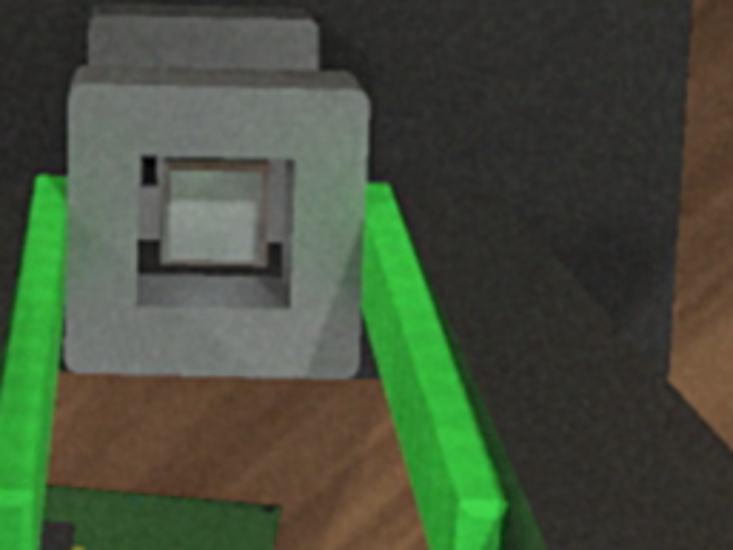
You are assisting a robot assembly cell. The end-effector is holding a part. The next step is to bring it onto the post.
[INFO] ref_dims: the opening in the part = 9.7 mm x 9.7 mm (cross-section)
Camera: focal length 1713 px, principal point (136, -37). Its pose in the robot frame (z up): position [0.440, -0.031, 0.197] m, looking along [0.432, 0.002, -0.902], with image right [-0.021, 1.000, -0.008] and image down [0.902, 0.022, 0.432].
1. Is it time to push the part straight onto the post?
Yes. It's lined up and straight, so push it straight on.

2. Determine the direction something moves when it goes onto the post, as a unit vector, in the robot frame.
[0.32, 0.00, -0.95]

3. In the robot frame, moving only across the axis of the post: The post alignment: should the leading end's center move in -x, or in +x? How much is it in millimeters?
+x, 1 mm

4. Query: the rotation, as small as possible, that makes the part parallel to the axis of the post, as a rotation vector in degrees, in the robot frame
[0, 0, 0]

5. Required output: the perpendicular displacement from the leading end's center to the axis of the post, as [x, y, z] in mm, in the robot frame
[0.7, 0.3, 0.2]

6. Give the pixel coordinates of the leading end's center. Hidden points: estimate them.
(211, 205)

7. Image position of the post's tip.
(215, 215)

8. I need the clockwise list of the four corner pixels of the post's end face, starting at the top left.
(171, 170), (262, 172), (259, 261), (169, 259)

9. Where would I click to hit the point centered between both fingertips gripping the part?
(211, 221)

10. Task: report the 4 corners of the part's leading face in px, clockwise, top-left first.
(73, 64), (356, 70), (345, 343), (68, 336)

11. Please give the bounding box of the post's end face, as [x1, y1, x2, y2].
[169, 170, 262, 261]

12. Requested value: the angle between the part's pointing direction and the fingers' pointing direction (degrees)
6.7°

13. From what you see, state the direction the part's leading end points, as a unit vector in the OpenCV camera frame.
[0.00, -0.12, 0.99]

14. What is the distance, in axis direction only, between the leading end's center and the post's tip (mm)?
0 mm

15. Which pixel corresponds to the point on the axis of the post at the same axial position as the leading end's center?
(215, 216)

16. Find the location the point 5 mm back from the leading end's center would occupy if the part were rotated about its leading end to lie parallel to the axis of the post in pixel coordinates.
(214, 225)

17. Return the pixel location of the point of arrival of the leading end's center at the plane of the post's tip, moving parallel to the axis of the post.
(210, 204)
